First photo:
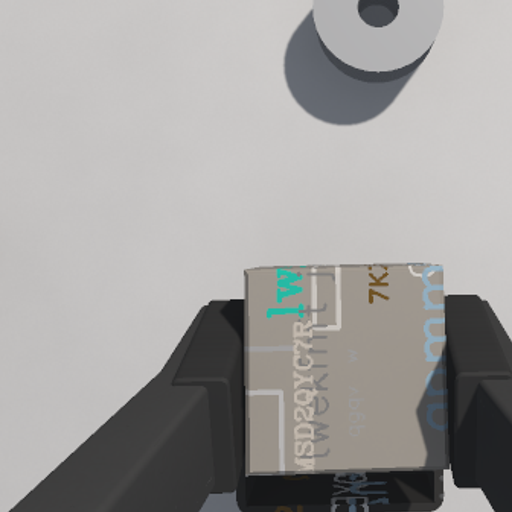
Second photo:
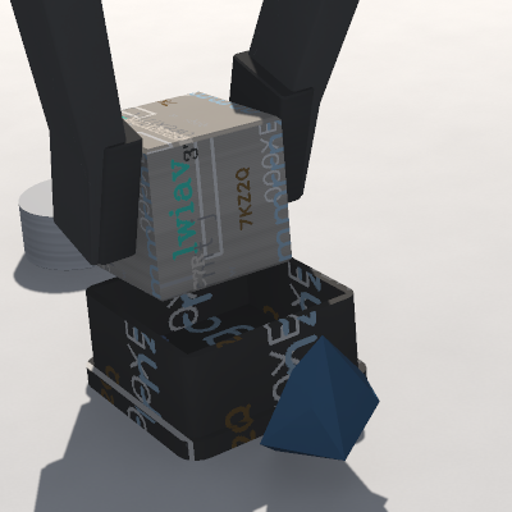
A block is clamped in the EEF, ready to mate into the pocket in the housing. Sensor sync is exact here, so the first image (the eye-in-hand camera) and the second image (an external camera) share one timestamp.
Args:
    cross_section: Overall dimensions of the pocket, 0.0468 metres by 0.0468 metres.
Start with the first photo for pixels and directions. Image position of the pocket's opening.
(338, 409)
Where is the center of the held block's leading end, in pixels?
(342, 344)
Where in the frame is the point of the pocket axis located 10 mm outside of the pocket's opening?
(337, 420)
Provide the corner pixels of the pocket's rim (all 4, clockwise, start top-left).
(242, 316), (429, 312), (434, 502), (245, 506)
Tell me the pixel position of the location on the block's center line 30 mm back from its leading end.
(345, 362)
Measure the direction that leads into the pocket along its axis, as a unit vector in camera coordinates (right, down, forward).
[0.00, 0.04, 1.00]
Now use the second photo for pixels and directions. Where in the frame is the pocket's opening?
(217, 291)
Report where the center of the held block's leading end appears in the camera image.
(188, 262)
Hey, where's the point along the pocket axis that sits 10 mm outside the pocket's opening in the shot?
(214, 255)
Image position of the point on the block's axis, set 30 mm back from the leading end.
(177, 152)
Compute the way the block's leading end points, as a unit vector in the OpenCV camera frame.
[0.08, 0.98, 0.21]
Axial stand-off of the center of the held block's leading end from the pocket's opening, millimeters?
2.0 mm
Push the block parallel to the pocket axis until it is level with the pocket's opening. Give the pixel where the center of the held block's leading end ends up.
(188, 269)
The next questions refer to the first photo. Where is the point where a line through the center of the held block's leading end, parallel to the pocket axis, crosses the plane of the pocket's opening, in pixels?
(343, 343)
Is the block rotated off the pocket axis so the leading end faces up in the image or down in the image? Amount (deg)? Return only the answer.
Down, 4°
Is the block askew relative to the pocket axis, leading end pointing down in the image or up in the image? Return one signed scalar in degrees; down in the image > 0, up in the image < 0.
+4
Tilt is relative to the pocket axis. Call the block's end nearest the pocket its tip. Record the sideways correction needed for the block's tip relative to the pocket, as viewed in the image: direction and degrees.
Right, 2°
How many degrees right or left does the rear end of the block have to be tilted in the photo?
2° left.
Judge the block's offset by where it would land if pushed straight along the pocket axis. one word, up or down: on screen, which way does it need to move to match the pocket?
down
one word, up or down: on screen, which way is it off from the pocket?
up
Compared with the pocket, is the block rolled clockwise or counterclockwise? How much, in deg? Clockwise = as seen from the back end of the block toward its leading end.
0°
